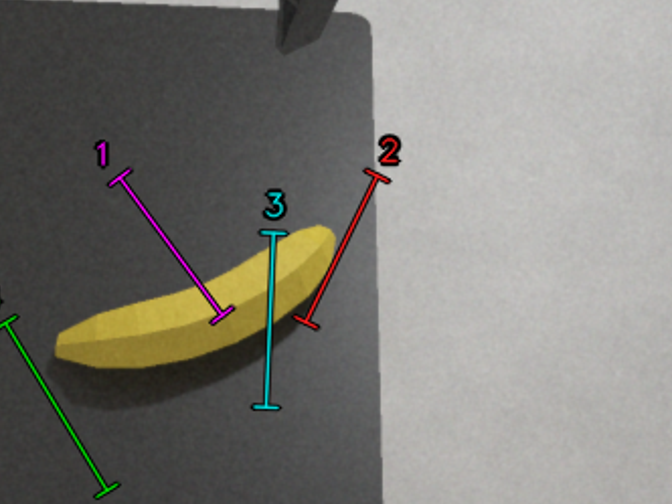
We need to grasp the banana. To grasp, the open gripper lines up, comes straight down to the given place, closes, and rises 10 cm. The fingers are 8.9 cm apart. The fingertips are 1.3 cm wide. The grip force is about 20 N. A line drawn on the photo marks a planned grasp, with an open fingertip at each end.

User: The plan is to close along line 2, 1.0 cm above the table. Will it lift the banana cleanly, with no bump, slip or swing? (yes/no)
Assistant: no
